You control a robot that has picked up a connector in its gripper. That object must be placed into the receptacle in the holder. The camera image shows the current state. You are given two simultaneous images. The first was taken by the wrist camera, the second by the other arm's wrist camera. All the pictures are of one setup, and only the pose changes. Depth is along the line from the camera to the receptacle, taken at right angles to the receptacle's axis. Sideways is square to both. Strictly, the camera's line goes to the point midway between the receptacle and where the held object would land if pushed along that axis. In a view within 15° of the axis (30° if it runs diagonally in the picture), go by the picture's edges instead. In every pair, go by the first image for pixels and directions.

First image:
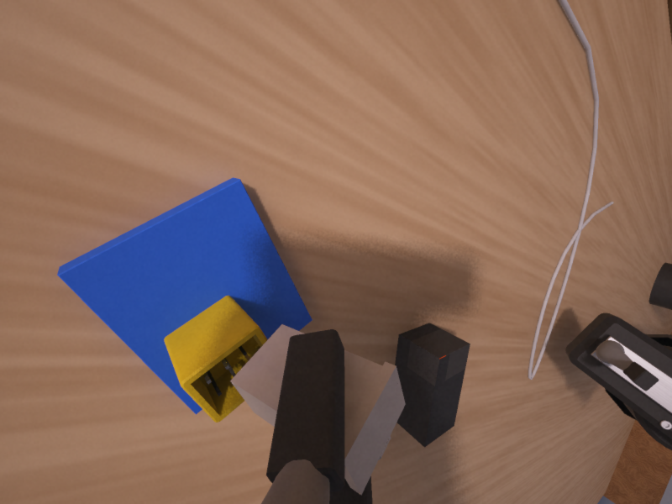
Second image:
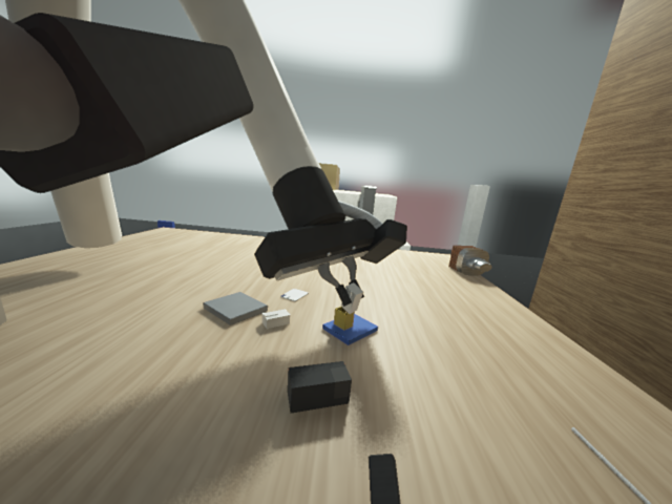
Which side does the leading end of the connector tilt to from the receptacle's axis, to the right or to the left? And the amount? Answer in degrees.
16.1° left
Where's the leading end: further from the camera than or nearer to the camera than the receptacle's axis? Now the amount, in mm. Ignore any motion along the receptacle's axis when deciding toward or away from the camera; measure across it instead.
0.2 mm nearer
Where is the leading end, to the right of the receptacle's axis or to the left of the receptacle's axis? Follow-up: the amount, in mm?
5.4 mm right
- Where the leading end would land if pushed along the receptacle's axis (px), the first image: (259, 357)
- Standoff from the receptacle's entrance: 3.9 mm

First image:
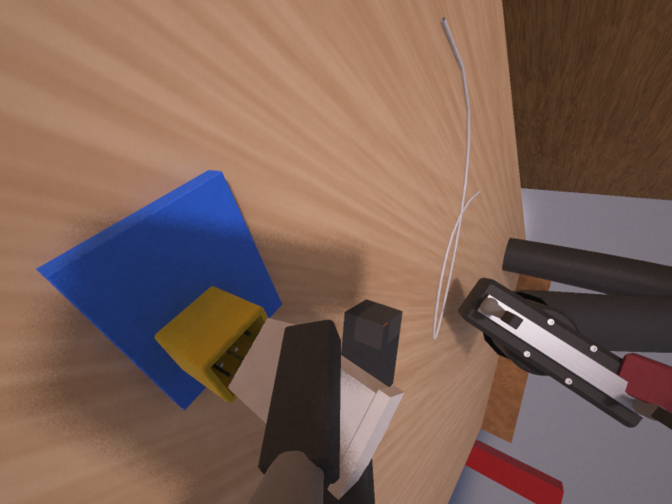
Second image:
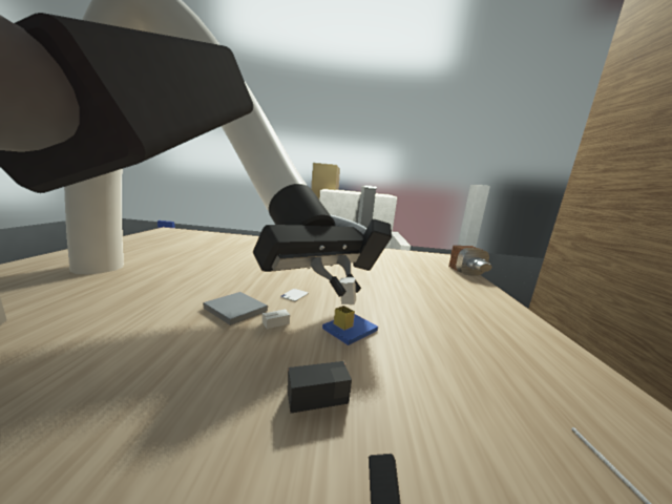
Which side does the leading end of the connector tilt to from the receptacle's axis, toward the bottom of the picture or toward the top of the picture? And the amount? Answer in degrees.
7.6° up
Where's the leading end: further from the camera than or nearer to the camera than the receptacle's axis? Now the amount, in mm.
4.6 mm nearer
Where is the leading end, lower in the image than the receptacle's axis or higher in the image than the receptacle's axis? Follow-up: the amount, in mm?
2.0 mm higher
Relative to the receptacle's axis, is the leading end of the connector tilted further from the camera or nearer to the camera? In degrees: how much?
8.0° nearer
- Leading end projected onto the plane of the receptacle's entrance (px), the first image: (239, 339)
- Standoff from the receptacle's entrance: 7.4 mm

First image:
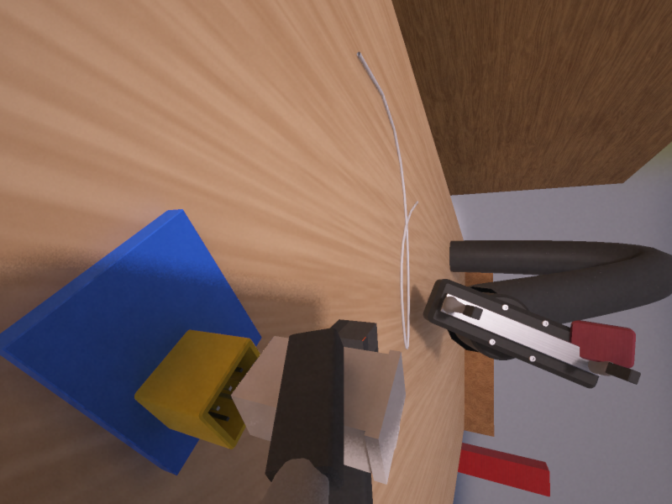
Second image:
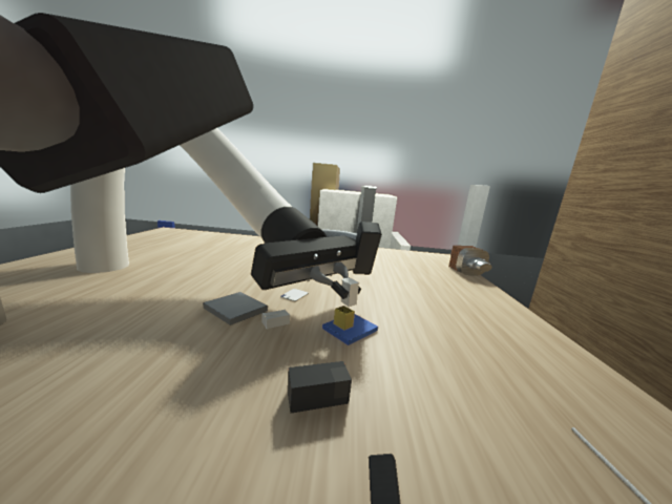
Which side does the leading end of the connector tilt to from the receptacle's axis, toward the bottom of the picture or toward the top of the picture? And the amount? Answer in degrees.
0.7° up
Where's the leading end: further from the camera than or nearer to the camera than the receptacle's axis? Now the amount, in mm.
3.5 mm nearer
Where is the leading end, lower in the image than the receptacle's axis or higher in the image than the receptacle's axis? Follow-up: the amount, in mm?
2.4 mm higher
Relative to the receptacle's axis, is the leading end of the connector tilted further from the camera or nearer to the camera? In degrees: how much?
2.1° nearer
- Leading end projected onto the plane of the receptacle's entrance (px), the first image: (235, 377)
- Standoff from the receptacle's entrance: 6.4 mm
